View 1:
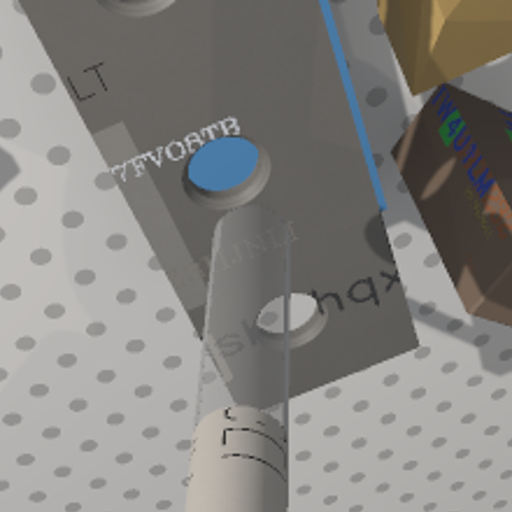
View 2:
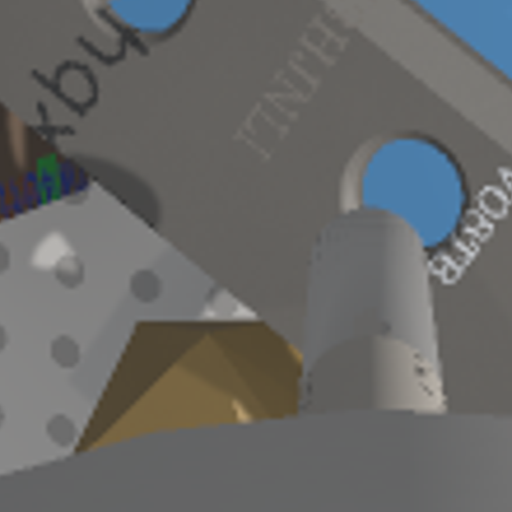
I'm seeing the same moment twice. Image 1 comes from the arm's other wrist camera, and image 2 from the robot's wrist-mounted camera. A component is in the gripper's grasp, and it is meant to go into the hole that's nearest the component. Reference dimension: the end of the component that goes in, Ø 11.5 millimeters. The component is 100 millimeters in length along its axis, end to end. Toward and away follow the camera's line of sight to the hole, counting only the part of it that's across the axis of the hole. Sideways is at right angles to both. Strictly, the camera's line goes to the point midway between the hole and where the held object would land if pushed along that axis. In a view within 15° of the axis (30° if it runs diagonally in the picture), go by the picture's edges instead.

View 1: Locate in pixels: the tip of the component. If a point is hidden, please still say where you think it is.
(252, 237)

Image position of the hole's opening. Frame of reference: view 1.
(226, 173)

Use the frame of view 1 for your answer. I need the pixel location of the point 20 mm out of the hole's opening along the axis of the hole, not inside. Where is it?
(257, 259)

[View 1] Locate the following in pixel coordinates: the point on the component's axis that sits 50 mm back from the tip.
(240, 448)

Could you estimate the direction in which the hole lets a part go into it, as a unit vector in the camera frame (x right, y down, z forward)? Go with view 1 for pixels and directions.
[-0.27, -0.81, 0.52]

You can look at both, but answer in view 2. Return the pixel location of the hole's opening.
(404, 197)

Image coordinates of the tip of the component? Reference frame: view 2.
(368, 262)

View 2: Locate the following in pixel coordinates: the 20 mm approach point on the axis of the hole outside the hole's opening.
(339, 233)

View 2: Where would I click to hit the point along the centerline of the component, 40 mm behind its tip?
(370, 373)

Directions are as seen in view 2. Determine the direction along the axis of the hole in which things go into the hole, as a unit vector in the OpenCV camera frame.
[0.38, -0.32, 0.87]

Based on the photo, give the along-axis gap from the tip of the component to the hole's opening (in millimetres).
19.5 mm

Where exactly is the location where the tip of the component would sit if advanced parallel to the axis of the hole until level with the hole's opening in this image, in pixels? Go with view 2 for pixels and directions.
(430, 225)

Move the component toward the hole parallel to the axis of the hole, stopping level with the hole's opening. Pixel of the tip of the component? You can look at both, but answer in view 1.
(222, 153)

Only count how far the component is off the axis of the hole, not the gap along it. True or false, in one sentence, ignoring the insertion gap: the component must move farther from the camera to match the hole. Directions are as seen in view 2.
True, it must move farther from the camera.

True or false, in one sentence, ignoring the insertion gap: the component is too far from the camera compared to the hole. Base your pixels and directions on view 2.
False, it is not too far from the camera.

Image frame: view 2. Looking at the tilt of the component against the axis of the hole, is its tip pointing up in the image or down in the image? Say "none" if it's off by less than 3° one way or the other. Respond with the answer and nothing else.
up

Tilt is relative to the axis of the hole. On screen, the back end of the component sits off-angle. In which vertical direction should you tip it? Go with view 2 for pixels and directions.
Up

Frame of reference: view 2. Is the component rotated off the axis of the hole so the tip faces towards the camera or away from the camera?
away

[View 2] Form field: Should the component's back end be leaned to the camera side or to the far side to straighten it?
The back end should be leaned 17° to the far side.

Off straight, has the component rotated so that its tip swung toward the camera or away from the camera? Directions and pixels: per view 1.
Away from the camera
